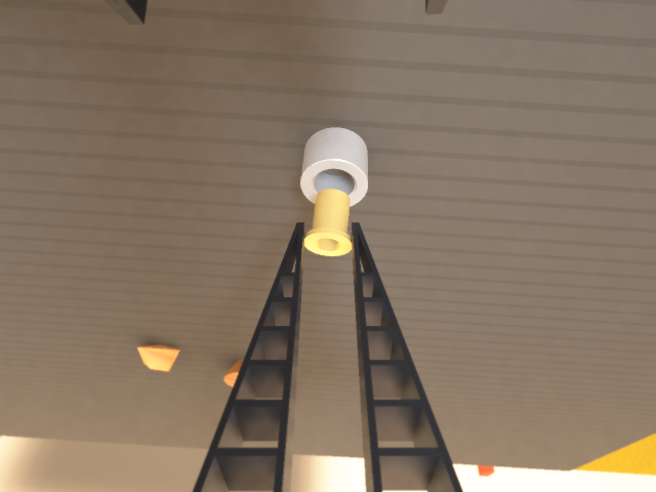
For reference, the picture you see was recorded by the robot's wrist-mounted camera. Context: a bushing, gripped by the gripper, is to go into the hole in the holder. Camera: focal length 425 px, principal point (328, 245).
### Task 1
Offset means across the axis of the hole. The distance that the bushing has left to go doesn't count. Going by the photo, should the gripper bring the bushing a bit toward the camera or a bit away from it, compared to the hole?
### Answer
A bit away from the camera, 2.9 mm.
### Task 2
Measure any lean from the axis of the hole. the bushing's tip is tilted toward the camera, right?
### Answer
yes
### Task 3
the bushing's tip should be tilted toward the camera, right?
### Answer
no
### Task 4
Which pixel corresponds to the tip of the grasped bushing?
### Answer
(333, 199)
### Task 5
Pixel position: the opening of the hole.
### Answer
(334, 186)
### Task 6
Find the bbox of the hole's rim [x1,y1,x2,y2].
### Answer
[313, 170, 354, 200]
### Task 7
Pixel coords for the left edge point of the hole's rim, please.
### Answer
(313, 185)
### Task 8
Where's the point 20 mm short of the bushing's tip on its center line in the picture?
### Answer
(328, 243)
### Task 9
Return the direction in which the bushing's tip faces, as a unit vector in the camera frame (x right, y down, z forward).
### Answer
[0.10, -0.88, 0.47]
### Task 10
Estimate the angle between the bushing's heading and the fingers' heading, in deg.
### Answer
22 degrees
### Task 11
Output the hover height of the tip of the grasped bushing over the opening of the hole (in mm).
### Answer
10.5 mm
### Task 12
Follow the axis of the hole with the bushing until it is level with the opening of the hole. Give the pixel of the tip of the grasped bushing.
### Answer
(334, 181)
